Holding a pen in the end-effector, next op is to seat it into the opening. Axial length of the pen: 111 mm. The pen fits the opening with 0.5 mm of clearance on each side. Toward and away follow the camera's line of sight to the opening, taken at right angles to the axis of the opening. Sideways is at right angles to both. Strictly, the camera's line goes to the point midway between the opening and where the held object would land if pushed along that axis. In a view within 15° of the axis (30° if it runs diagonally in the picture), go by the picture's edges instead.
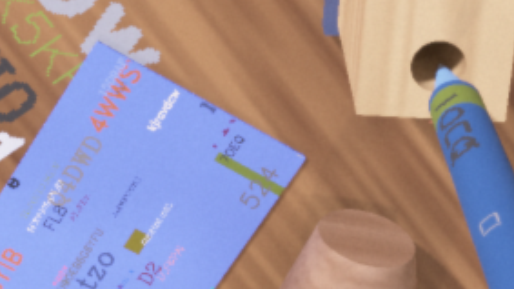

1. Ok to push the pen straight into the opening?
Yes. It's lined up and straight, so push it straight in.
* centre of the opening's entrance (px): [438, 66]
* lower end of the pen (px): [440, 66]
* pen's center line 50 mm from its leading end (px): [500, 221]
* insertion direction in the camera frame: [0.01, -0.27, 0.96]
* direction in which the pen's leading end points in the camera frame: [0.01, -0.27, 0.96]
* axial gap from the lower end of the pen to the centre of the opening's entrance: 0.2 mm
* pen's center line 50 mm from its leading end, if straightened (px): [499, 222]
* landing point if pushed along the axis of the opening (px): [440, 65]
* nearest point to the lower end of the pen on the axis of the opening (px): [438, 66]
